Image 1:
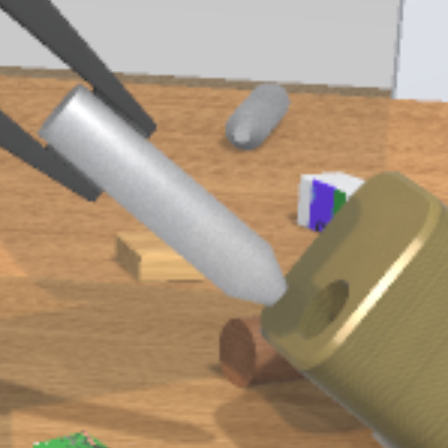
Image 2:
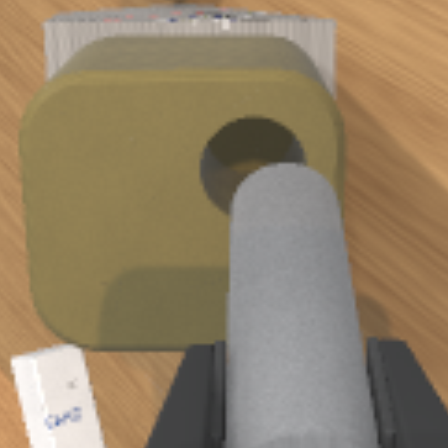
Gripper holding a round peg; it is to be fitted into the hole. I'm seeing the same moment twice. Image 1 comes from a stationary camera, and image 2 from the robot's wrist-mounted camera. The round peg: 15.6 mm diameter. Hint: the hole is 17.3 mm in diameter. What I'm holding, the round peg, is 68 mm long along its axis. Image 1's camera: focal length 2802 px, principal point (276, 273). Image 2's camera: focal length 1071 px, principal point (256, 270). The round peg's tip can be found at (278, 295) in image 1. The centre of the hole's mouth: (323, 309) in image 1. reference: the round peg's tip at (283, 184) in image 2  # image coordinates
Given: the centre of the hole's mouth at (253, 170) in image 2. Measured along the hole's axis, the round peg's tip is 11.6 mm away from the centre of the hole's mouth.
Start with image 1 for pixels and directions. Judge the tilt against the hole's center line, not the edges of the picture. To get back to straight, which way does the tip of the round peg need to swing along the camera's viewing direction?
Away from the camera
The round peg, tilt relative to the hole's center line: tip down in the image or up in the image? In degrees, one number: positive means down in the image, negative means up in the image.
1
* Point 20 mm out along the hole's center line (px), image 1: (263, 260)
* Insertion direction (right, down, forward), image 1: [0.71, 0.58, 0.40]
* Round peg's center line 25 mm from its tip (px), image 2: (288, 268)
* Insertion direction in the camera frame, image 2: [-0.03, -0.32, 0.95]
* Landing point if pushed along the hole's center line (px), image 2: (279, 166)
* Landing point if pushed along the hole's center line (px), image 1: (313, 323)
